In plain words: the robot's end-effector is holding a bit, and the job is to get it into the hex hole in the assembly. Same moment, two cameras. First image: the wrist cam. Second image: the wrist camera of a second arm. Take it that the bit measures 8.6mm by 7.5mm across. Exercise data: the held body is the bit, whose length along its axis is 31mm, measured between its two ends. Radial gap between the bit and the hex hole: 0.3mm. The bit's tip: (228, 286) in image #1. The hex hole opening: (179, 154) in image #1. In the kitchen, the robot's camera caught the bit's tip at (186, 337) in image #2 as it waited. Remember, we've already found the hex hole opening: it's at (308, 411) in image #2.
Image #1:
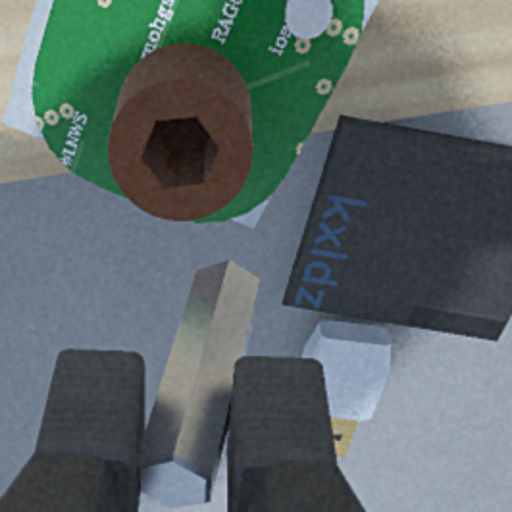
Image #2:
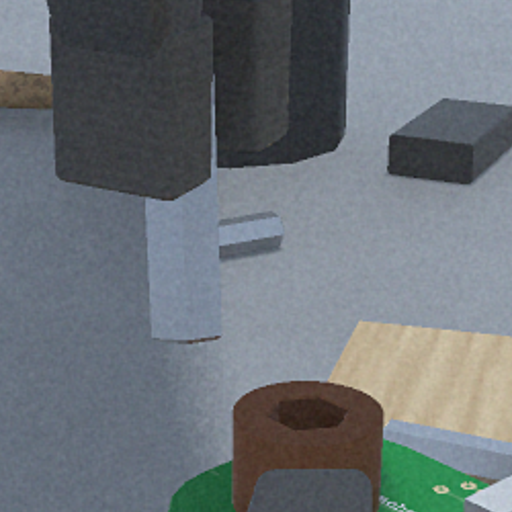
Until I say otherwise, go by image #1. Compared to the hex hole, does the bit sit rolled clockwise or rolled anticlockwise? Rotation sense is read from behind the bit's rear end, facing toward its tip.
Anticlockwise
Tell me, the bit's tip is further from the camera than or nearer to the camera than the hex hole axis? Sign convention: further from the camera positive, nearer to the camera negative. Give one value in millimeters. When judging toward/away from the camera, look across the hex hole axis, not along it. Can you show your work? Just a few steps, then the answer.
Image #1: tip at (228, 286), hex hole at (179, 154)
Image #2: tip at (186, 337), hex hole at (308, 411)
Let g be the gap along the axis, d the offset away from image #1's camera, and s the offset to the right in image #1
s ≈ 6.4 mm
In image #1 it looks 13.9 mm out along the axis: 0.41 g + 0.91 d - 0.07 s = 13.9
In image #2 it looks 7.7 mm out along the axis: 0.9 g + 0.17 d - 0.39 s = 7.7
Solving: g = 9.1 mm, d = 11.7 mm
Final answer: 11.7
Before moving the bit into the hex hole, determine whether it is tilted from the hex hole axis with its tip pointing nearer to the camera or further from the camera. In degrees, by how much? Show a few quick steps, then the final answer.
Tip at (228, 286)
30 mm back along its center line: (173, 482)
If it were straight, that would be at (226, 463)
The difference has a component of 25.7 px further from the camera
At about 7.43 px/mm, that's 25.7 / 7.43 = 3.5 mm
Its rear end leans asin(3.5 / 30) = 7° that way, so its tip points nearer to the camera
Final answer: Nearer, 7°
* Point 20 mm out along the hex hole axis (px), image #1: (170, 242)
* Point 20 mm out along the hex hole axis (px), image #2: (312, 239)
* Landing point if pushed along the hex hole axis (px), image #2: (188, 413)
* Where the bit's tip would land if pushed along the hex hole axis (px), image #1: (228, 247)
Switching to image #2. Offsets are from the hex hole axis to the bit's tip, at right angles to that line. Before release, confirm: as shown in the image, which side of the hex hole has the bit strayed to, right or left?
Left
